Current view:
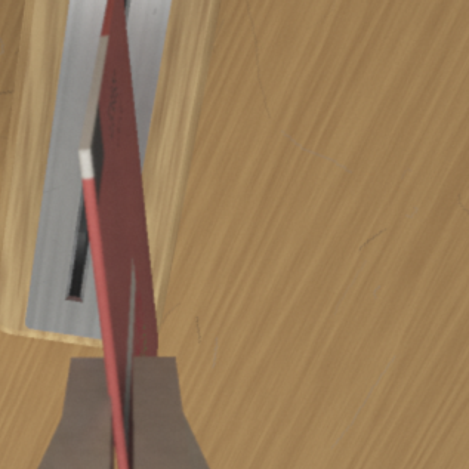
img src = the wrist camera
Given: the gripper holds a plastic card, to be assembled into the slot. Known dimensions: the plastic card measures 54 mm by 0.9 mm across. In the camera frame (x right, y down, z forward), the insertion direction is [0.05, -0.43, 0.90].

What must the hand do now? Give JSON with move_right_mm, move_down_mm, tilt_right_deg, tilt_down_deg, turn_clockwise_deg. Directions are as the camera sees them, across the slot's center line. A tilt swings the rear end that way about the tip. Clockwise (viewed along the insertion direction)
{"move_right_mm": -5.3, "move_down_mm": -3.3, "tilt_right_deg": 1, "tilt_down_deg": -3, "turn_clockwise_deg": 15}

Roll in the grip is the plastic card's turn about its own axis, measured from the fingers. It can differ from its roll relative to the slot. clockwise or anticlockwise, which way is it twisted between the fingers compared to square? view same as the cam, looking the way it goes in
anticlockwise

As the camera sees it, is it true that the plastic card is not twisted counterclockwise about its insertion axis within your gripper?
No
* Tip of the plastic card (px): (137, 160)
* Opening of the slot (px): (101, 123)
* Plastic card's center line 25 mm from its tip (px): (133, 219)
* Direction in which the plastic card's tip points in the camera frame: [0.07, -0.47, 0.88]
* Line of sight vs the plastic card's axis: 17°

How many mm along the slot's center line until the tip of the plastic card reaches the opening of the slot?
Can't tell exactly when looking along the axis: about 0 to 15 mm. A side view would help.
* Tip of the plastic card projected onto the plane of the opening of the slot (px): (136, 146)
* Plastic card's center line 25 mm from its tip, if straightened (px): (138, 210)
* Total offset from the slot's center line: 6 mm
